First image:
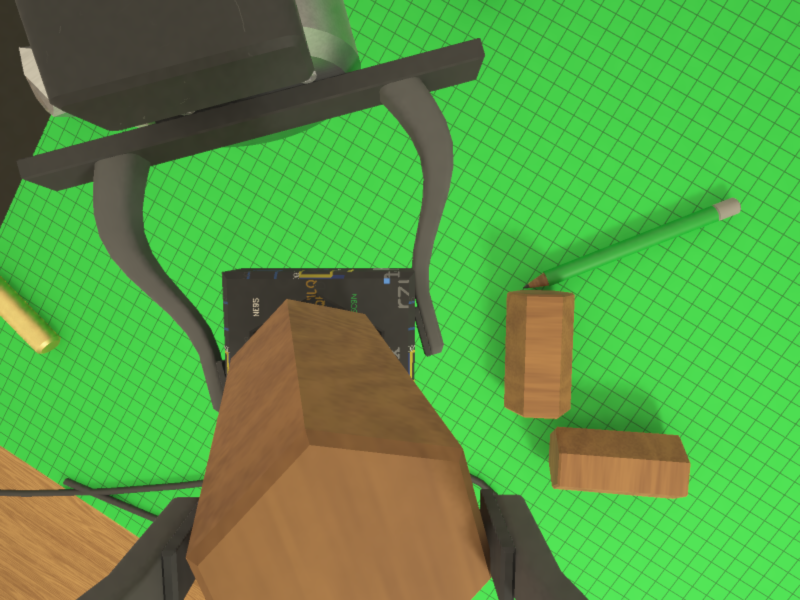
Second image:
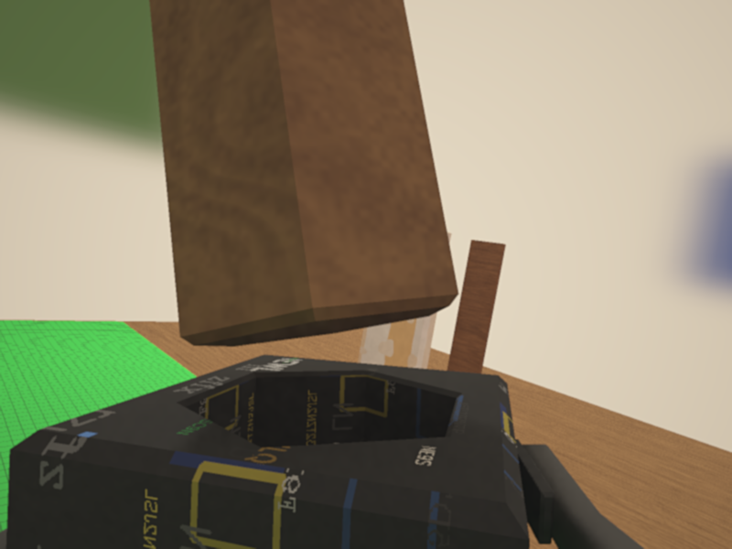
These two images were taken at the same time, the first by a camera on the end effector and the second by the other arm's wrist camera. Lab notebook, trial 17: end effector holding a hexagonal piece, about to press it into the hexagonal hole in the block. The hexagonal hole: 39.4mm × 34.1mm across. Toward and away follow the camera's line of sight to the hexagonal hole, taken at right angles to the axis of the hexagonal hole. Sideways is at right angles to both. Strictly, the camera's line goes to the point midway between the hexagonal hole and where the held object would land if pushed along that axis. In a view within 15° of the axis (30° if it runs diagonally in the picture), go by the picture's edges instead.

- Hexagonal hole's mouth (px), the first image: (317, 368)
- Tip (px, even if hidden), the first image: (311, 369)
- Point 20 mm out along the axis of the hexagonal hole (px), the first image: (305, 390)
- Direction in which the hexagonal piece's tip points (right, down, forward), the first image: [-0.24, -0.21, 0.95]
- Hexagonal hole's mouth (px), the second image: (330, 397)
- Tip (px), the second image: (328, 328)
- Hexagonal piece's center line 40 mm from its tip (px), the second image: (290, 65)
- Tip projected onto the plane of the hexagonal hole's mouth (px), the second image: (325, 401)
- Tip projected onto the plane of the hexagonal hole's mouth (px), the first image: (317, 360)

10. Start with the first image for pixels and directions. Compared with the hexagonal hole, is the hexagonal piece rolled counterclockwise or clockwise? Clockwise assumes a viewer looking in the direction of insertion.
Counterclockwise

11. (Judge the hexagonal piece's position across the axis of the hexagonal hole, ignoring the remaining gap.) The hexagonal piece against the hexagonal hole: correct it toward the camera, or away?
away

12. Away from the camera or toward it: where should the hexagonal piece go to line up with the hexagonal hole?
Away from it

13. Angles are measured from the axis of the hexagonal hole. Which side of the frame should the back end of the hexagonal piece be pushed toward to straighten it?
Left

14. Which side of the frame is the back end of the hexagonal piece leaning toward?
Right
